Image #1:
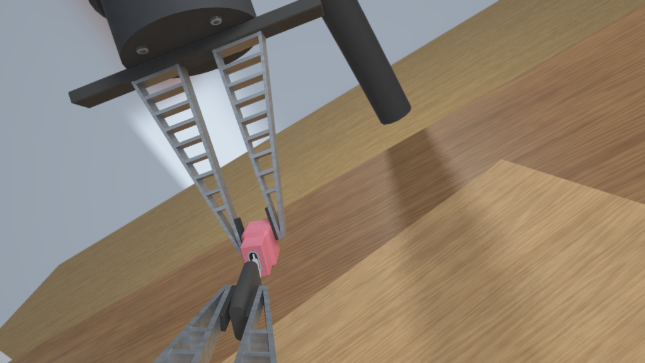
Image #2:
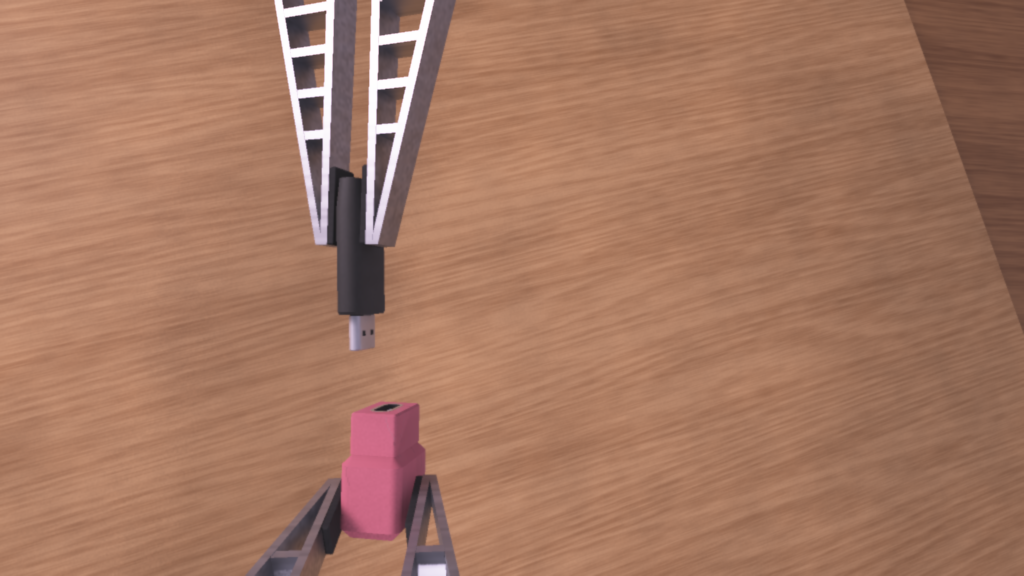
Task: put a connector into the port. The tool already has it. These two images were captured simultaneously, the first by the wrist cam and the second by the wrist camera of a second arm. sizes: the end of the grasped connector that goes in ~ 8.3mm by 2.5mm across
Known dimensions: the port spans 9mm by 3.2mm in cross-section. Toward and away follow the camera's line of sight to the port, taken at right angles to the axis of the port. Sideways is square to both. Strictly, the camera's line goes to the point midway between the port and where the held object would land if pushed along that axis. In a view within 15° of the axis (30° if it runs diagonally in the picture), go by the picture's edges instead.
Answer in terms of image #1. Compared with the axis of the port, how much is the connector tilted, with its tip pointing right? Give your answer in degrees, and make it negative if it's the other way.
-1
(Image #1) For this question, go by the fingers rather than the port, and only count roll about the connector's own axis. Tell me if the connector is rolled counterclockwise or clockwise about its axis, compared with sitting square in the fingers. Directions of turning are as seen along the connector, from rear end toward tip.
counterclockwise
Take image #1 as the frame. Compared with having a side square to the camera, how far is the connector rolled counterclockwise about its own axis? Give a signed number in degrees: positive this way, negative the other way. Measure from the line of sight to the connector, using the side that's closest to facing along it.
+26
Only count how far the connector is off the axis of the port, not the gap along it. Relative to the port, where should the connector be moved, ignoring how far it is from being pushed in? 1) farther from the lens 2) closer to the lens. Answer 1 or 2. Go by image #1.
1
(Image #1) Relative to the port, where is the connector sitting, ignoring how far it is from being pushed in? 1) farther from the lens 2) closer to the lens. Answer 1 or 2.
2
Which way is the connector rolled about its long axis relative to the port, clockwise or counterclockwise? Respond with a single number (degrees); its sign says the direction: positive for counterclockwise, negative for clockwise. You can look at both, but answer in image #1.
-3
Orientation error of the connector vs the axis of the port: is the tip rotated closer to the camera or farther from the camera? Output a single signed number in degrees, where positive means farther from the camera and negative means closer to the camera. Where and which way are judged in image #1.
+2
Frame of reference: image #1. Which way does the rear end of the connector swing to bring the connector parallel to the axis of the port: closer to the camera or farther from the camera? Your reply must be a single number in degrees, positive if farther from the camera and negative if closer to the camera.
+2
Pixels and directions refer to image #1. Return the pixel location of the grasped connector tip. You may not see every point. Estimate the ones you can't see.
(256, 267)
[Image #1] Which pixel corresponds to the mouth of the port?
(254, 262)
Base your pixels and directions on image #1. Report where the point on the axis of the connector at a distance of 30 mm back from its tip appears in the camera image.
(241, 317)
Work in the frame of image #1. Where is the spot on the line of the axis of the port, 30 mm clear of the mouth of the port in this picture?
(238, 307)
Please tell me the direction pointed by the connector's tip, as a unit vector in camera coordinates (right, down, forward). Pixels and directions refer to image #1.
[-0.01, -0.30, 0.96]
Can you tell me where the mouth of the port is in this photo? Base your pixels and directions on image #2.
(387, 407)
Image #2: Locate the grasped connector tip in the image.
(362, 349)
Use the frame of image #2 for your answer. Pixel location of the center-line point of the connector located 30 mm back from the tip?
(360, 199)
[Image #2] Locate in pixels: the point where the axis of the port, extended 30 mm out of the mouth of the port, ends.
(390, 261)
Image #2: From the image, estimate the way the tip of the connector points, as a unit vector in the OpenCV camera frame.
[0.01, 1.00, -0.02]
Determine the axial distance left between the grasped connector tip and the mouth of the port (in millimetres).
12.1 mm
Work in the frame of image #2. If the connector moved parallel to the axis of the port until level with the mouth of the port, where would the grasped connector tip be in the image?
(361, 409)
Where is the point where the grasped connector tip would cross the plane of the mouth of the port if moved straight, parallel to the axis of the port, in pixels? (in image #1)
(261, 252)
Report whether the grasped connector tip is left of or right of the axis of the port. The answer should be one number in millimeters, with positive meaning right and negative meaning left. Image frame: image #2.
-5.1
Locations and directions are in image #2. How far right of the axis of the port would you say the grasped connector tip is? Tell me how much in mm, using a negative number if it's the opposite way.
-5.1
